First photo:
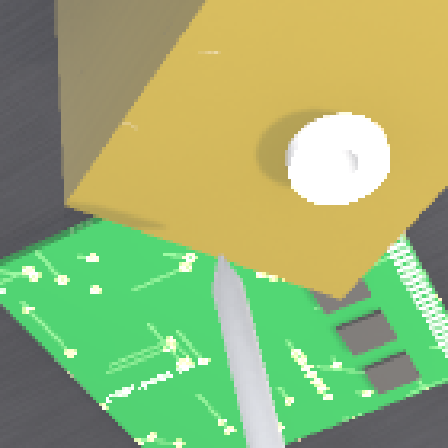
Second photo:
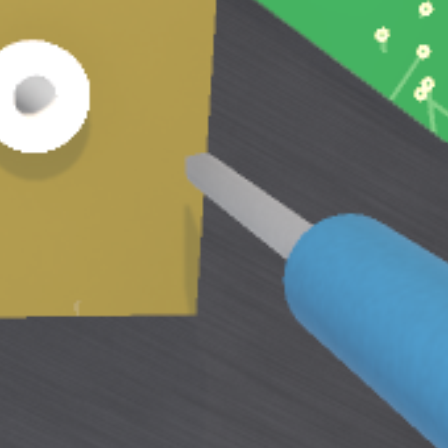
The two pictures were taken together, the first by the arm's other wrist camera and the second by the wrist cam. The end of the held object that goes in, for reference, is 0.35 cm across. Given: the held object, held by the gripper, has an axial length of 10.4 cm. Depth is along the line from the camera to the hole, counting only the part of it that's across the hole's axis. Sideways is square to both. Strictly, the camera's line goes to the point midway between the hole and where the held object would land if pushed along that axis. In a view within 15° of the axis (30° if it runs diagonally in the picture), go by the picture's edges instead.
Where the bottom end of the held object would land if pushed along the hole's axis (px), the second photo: (182, 155)
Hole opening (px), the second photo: (36, 98)
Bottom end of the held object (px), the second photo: (188, 159)
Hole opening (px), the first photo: (340, 167)

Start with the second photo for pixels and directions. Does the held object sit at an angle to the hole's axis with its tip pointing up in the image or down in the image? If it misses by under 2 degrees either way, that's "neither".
Up

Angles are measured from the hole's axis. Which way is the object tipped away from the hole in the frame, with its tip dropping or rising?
rising

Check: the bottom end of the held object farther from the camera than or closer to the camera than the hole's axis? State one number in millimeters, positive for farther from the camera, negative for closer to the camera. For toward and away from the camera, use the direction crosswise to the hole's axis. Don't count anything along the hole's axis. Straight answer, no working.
17.2

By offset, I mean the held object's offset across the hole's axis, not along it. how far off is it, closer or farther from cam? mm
farther, 17.2 mm
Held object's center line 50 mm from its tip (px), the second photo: (394, 313)

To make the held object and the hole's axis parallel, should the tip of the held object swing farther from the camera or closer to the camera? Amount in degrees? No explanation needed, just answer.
Closer, 3.8 degrees

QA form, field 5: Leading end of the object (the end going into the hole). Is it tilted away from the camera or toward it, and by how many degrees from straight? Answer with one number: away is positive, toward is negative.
3.8°
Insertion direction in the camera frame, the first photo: [-0.11, -0.72, 0.69]
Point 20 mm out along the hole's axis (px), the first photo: (378, 300)
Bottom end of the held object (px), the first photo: (220, 256)
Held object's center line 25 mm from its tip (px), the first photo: (259, 420)
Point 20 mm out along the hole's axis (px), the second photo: (92, 135)
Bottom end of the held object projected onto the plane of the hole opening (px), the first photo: (218, 245)
